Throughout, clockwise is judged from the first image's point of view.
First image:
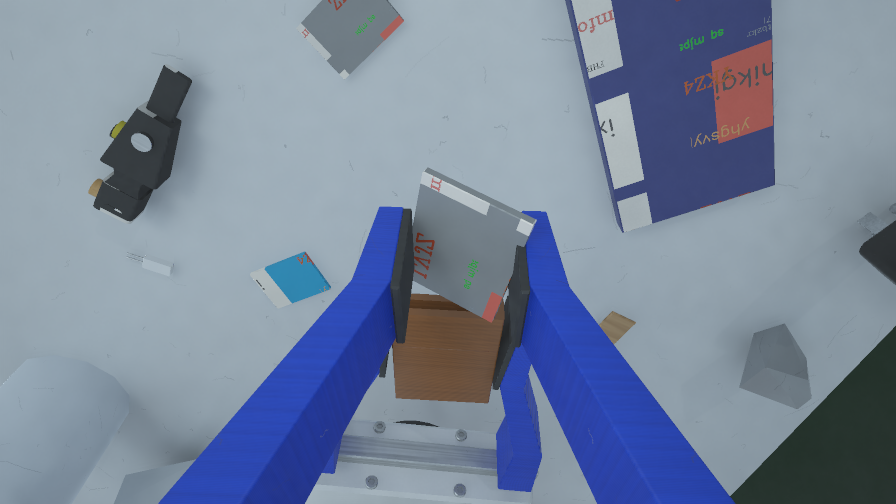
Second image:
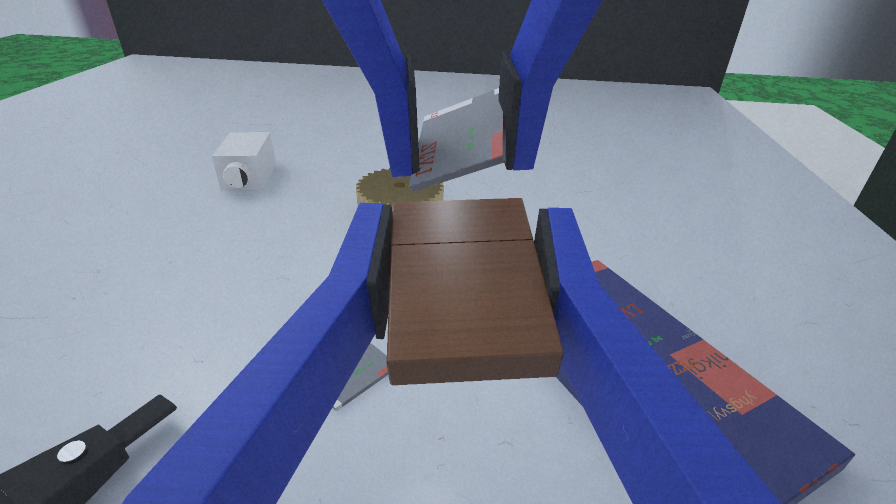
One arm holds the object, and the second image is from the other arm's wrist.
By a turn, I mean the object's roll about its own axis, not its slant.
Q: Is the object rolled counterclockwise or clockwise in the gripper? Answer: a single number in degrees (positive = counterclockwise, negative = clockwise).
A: -25

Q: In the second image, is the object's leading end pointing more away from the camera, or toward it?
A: Toward

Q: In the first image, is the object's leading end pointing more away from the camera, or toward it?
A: Away
